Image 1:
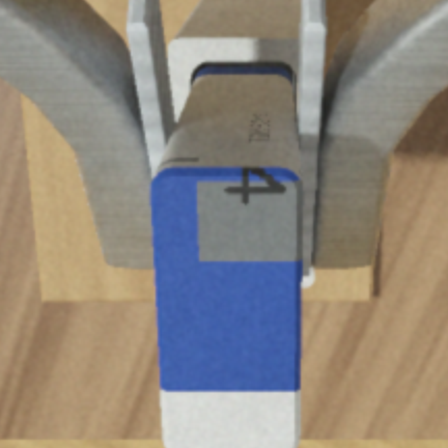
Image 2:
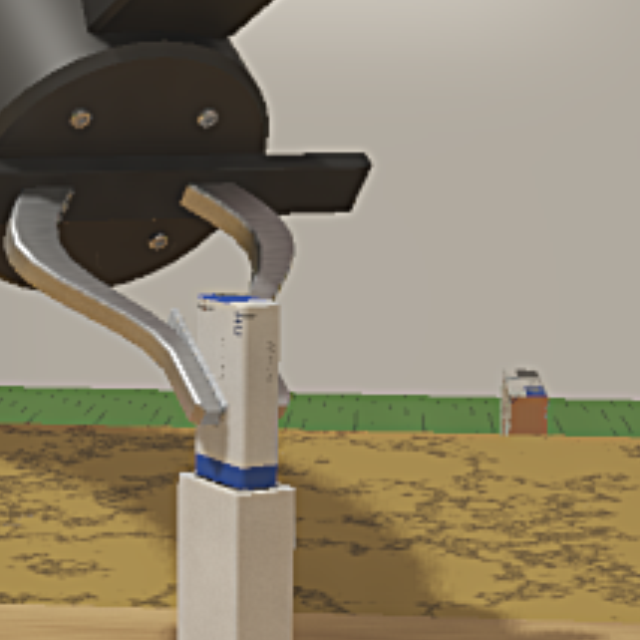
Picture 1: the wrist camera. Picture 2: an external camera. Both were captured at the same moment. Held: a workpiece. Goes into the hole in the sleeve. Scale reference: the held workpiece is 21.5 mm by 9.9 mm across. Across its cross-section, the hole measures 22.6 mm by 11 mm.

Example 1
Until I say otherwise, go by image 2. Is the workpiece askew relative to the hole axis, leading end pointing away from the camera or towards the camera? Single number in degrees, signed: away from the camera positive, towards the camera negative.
0

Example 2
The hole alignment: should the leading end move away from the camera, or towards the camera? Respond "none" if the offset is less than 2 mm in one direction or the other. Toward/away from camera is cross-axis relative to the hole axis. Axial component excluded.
none
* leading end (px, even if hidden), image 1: (244, 169)
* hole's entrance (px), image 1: (244, 169)
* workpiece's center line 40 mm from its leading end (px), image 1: (229, 318)
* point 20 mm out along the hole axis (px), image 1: (238, 227)
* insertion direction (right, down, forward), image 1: [0.00, -0.40, 0.92]
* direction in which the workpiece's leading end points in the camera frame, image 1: [0.00, -0.40, 0.92]
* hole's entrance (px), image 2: (235, 481)
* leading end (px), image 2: (235, 480)
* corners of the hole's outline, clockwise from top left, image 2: (189, 474), (232, 469), (283, 488), (239, 492)
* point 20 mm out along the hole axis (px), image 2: (236, 392)
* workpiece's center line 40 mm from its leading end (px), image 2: (237, 302)
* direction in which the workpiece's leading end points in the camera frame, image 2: [-0.02, 0.99, 0.12]
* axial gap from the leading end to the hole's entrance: 0 mm
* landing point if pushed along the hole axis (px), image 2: (235, 481)
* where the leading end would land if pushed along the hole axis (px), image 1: (244, 169)
